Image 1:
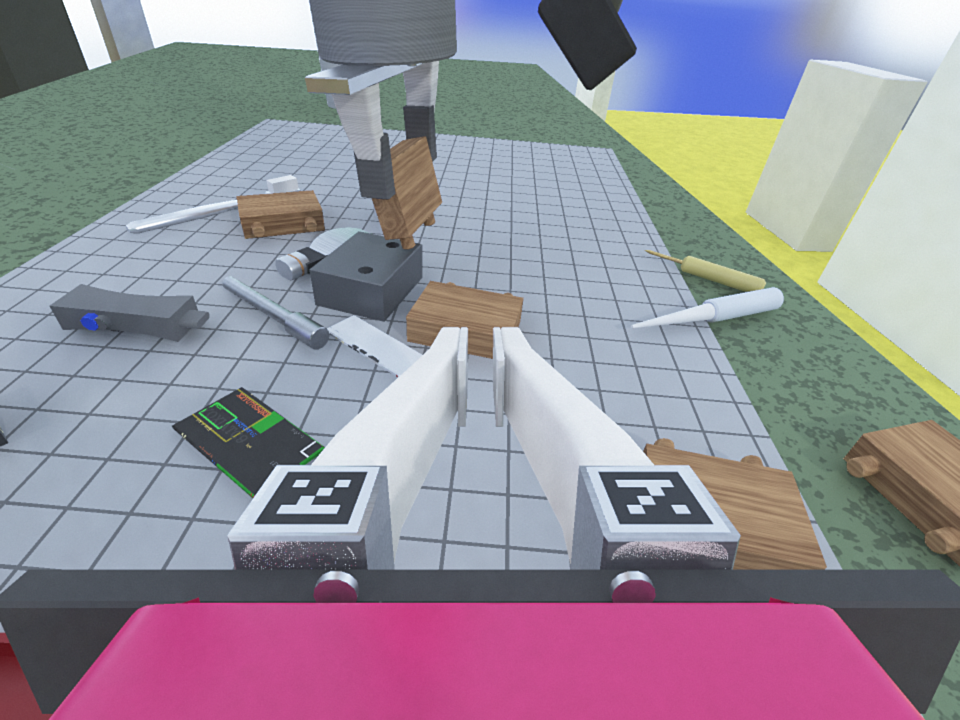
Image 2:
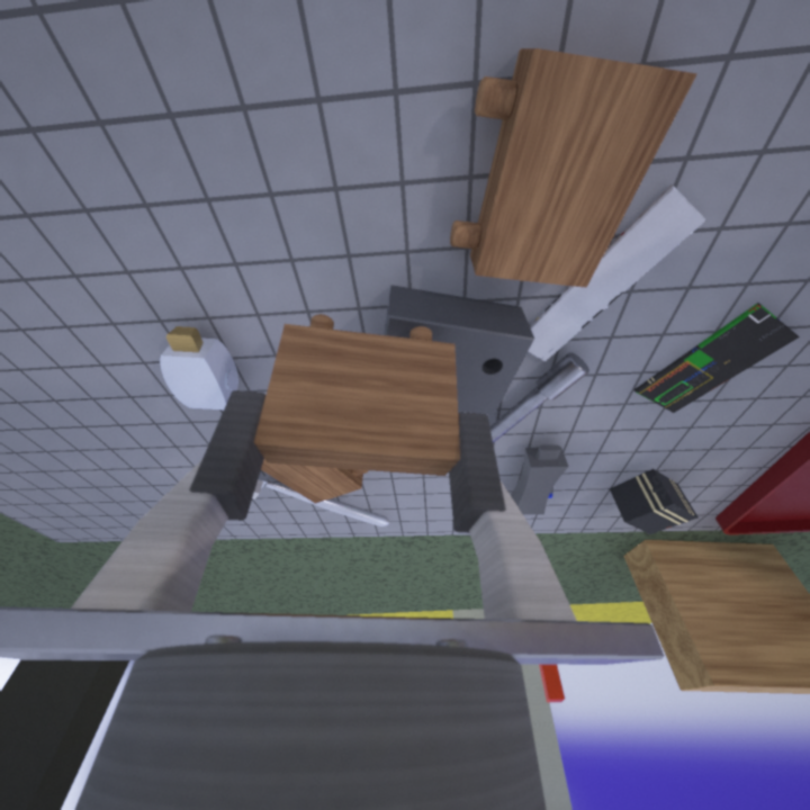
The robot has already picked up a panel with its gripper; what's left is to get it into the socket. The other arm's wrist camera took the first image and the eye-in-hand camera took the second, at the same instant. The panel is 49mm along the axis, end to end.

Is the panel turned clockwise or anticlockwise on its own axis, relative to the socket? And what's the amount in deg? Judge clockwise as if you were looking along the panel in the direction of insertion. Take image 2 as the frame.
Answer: Anticlockwise, 1 degree
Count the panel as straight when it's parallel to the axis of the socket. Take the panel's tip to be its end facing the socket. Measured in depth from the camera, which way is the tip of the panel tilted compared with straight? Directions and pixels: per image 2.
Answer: Toward the camera
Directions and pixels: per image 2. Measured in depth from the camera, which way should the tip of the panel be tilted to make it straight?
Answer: Away from the camera
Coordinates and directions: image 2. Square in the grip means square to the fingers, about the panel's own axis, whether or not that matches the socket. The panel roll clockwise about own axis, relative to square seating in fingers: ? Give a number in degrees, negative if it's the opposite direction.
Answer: 0
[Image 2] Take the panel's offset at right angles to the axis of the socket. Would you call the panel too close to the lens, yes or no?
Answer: Yes
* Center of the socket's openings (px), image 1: (379, 257)
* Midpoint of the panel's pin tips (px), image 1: (420, 235)
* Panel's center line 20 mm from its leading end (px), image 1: (410, 202)
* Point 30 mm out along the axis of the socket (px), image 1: (376, 205)
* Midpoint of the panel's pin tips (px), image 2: (372, 326)
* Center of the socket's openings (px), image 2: (450, 360)
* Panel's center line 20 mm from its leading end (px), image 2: (368, 375)
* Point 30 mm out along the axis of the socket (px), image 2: (457, 418)
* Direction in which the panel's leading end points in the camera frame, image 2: [0.03, -0.88, 0.47]
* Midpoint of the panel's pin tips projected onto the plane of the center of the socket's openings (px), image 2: (373, 322)
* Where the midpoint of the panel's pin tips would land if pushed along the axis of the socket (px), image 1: (420, 239)
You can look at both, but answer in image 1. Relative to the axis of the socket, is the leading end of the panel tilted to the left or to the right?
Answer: Right
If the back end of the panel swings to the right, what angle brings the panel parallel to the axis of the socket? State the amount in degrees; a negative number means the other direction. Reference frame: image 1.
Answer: 15
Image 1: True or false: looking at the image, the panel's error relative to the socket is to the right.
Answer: True
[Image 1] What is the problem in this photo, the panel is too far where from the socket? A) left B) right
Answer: B
